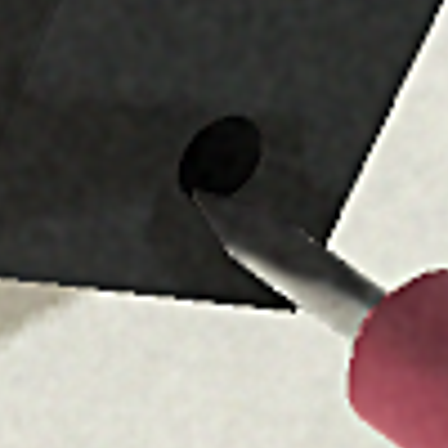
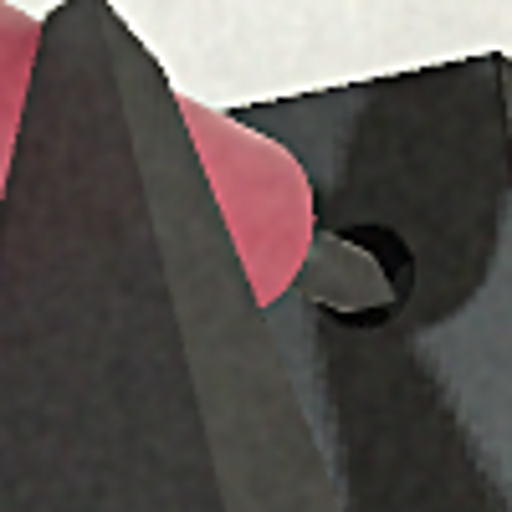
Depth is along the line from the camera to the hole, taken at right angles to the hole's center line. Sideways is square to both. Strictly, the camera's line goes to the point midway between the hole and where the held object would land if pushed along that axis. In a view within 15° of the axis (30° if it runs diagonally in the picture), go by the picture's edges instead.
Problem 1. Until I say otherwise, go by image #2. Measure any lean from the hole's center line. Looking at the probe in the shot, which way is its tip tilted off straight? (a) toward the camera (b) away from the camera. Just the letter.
a

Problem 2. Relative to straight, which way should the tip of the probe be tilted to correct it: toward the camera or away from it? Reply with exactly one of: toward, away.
away

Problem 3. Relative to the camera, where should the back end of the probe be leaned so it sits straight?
Toward the camera

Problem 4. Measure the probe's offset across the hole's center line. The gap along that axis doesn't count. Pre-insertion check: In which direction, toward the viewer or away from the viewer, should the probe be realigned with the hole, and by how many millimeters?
Away from the viewer, 3 mm

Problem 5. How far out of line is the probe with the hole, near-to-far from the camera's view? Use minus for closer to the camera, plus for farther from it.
-3 mm

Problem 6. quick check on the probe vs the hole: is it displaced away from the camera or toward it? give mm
toward the camera, 3 mm

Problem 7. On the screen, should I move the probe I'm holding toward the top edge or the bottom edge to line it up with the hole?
top

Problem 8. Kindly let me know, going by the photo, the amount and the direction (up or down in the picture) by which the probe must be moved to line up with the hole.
Up, 1 mm
